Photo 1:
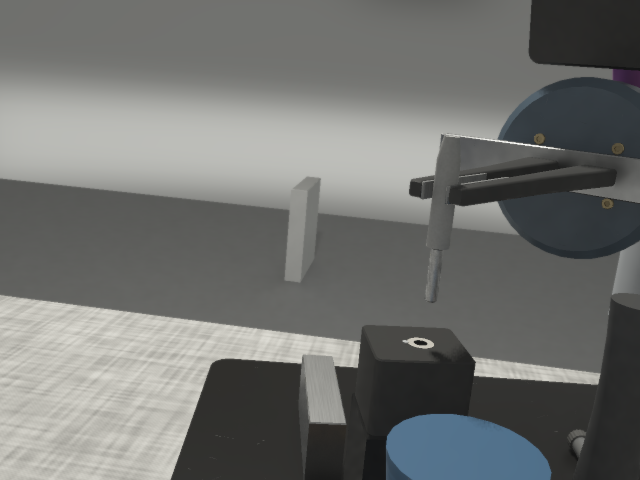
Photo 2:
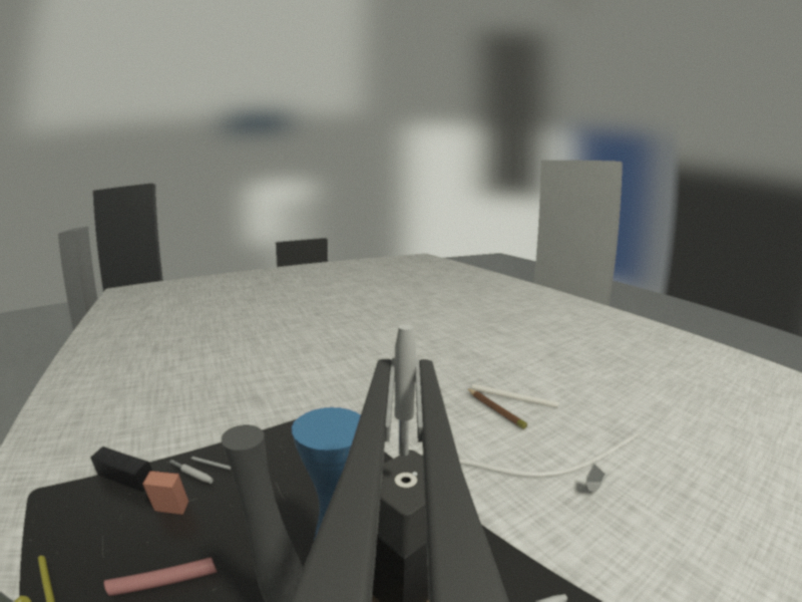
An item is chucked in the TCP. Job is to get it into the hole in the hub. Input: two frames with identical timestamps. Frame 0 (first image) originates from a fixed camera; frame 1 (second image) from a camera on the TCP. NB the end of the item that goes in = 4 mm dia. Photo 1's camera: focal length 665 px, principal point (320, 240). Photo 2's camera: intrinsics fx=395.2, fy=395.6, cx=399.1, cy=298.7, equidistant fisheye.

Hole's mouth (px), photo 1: (420, 343)
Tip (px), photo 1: (430, 301)
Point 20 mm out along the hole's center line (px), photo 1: (428, 284)
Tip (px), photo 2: (403, 454)
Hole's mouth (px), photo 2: (405, 479)
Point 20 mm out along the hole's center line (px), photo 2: (407, 441)
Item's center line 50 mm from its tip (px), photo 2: (405, 333)
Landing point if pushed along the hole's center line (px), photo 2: (402, 481)
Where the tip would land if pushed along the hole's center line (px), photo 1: (425, 343)
